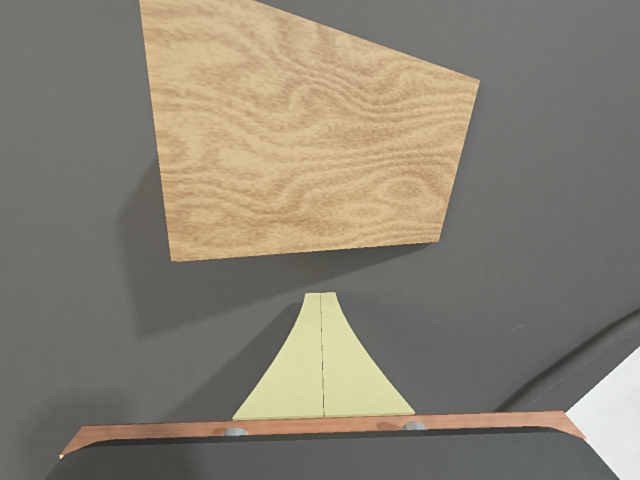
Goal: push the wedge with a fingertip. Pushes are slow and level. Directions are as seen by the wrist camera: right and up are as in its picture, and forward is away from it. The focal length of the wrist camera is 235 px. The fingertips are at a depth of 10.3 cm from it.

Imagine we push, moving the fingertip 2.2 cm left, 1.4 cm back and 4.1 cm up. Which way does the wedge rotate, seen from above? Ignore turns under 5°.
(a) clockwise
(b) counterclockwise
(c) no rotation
a

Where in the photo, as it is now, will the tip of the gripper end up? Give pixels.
(263, 197)

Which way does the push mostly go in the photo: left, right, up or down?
up

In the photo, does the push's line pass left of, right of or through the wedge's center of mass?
Left of it
